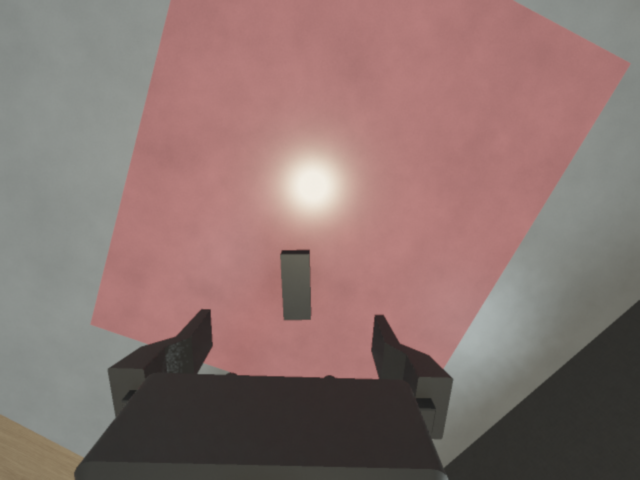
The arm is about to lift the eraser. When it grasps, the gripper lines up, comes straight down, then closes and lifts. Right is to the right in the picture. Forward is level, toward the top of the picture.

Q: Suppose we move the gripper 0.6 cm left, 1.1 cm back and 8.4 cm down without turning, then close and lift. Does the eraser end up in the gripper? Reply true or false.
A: true

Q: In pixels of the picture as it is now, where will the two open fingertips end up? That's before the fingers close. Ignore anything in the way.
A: [240, 283] and [346, 287]

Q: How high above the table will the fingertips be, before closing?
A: 0.7 cm

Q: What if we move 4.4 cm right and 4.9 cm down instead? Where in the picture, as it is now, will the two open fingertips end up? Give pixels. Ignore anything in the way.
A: [299, 289] and [422, 293]

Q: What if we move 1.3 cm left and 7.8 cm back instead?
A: [202, 442] and [346, 445]
